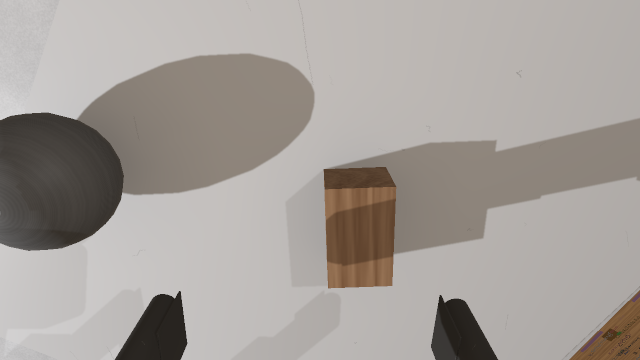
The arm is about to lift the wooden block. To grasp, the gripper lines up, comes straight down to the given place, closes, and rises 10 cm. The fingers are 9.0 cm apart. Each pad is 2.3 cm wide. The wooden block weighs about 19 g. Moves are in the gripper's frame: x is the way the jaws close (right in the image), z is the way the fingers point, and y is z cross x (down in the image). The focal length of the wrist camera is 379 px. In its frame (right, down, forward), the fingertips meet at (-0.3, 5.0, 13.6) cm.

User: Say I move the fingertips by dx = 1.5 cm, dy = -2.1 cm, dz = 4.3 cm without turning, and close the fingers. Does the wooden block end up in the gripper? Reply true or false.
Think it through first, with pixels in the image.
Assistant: Open fingertips: (244, 211) and (445, 215)
Their height above the table: 1.1 cm
Way in: clear.
The fingers overlap it by 1.4 cm from their tips.
Width at the pads: 2.8 cm
Once gripped, the pads press on it head-on.
Weight: about 19 g
Center of mass: (357, 226), 0.5 cm horizontally from the middle of where it's gripped
The pads can hold that.
Answer: true

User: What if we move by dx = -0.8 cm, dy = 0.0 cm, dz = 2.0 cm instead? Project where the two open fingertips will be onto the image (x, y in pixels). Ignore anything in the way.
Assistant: (180, 283) and (401, 287)

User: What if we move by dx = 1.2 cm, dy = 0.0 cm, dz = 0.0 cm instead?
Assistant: (219, 318) and (468, 322)
